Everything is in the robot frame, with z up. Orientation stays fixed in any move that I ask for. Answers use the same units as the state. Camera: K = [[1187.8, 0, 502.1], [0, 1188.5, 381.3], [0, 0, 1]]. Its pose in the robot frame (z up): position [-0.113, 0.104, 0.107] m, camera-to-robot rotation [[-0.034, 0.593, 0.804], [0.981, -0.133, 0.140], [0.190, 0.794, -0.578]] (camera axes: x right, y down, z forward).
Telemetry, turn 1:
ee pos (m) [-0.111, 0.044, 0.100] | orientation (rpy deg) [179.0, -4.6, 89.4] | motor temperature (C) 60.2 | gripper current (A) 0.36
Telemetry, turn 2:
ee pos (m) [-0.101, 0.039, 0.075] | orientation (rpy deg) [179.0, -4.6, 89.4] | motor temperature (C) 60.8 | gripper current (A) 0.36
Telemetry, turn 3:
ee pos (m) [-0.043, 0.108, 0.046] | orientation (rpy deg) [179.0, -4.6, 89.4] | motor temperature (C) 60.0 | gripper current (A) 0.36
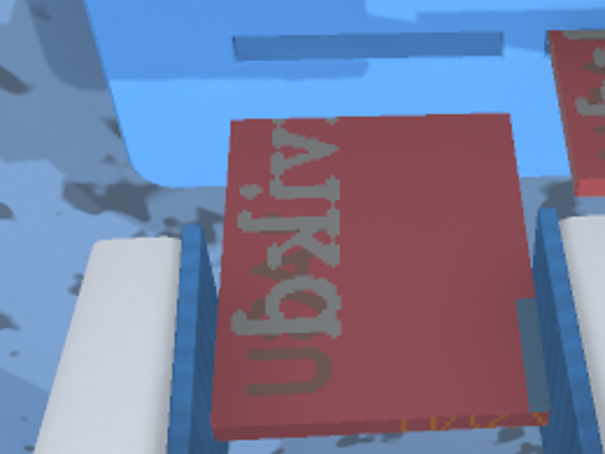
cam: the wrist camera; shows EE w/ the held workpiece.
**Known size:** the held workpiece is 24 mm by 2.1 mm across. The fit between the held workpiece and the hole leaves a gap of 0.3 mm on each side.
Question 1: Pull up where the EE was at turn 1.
[-0.111, 0.044, 0.100]
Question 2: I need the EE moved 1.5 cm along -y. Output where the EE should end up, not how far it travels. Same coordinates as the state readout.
[-0.043, 0.093, 0.046]
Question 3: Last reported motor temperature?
60.0 C
